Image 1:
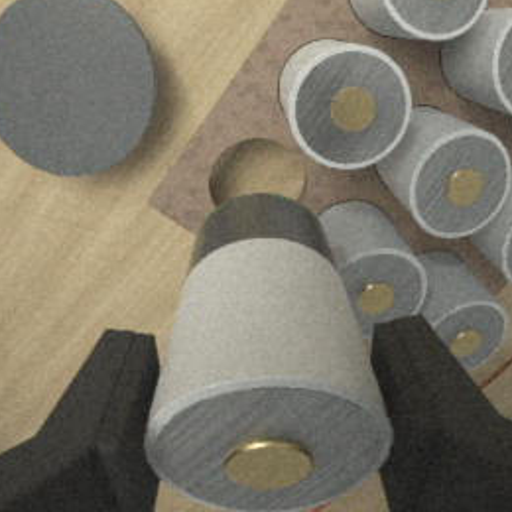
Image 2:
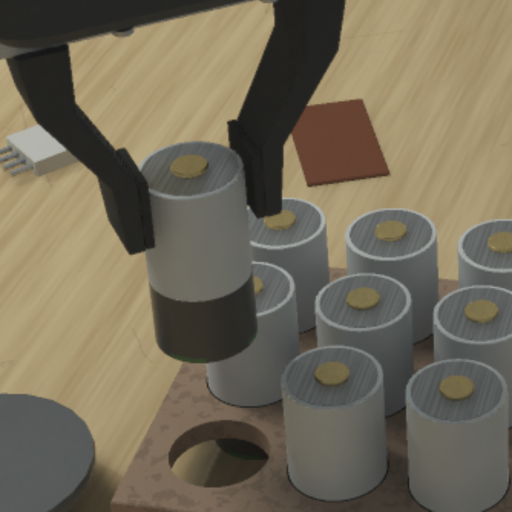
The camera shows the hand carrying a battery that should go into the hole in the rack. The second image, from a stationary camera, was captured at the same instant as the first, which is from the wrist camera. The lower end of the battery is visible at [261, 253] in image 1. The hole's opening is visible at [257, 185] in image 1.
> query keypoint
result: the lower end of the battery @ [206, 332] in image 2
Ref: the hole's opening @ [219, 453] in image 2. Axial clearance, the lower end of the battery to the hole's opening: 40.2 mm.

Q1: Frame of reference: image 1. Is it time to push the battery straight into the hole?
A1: Yes. It's lined up and straight, so slide it straight in.
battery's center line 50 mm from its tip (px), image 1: [268, 460]
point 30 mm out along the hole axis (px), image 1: [260, 231]
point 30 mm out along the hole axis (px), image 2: [210, 364]
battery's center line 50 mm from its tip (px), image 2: [189, 168]
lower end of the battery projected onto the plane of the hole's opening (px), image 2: [219, 453]
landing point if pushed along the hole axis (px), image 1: [257, 185]
